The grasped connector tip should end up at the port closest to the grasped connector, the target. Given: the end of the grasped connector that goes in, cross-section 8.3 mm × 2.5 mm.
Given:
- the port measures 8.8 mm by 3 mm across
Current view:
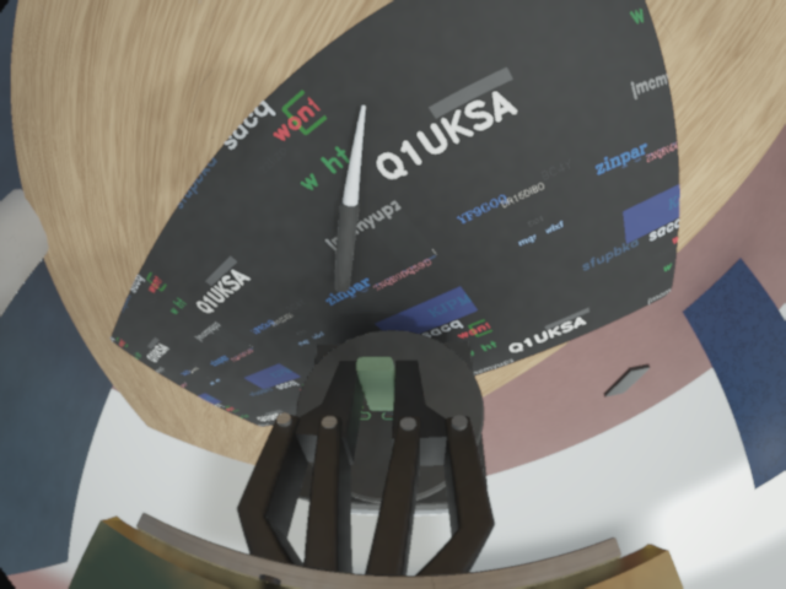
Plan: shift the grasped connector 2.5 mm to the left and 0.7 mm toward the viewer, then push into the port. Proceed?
No. That move goes the wrong way. Move the grasped connector 2.5 mm to the right and 0.7 mm toward the viewer. Then slide it straight in.
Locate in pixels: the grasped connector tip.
(385, 410)
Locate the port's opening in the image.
(392, 415)
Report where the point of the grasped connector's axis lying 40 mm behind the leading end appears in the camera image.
(375, 369)
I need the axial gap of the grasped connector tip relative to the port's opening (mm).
6.9 mm
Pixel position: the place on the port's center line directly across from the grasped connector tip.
(391, 410)
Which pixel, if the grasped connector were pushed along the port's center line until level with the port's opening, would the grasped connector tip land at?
(386, 415)
